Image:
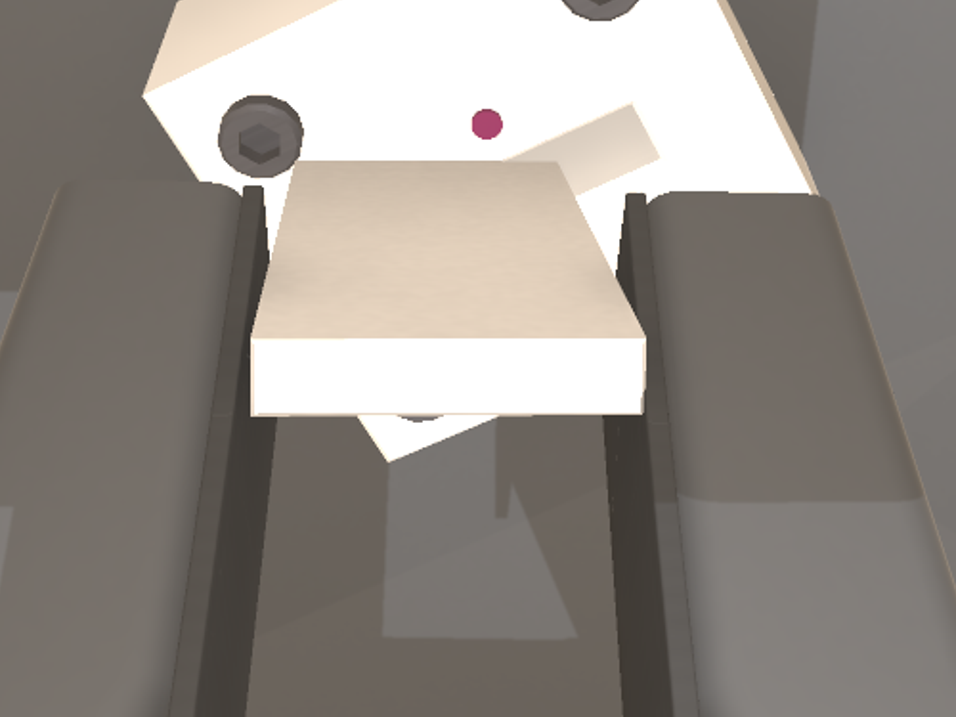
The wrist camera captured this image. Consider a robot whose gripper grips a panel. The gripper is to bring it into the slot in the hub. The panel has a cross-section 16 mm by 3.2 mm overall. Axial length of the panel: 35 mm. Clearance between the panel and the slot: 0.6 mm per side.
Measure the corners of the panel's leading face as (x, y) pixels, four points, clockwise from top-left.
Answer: [295, 159], [556, 160], [555, 211], [295, 211]
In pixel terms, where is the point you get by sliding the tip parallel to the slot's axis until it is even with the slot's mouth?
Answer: [426, 155]
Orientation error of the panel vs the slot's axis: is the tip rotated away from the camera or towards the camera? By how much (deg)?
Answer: Away, 17°
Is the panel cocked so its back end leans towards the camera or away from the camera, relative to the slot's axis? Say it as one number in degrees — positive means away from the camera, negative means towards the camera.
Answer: -17
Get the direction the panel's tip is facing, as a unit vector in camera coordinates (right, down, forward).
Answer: [-0.04, -0.13, 0.99]
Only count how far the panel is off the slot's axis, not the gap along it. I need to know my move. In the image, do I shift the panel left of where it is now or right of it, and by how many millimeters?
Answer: Right of it, 6.2 mm
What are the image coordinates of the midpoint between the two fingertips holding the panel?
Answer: [442, 292]
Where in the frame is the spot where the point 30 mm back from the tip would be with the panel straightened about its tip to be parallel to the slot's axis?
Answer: [417, 522]
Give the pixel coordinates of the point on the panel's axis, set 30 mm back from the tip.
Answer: [444, 339]
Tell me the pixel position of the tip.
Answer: [426, 186]
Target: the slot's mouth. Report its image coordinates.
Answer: [524, 189]
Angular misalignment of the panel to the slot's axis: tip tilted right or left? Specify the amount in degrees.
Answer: Left, 3°
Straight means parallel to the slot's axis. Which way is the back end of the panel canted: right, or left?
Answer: It's canted right.
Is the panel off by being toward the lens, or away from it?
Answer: Toward the lens, 2.7 mm.
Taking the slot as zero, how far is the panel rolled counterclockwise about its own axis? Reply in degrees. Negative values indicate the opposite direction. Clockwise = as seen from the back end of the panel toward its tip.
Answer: -28
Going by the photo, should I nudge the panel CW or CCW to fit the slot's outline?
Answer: Nudge it 28° CCW.
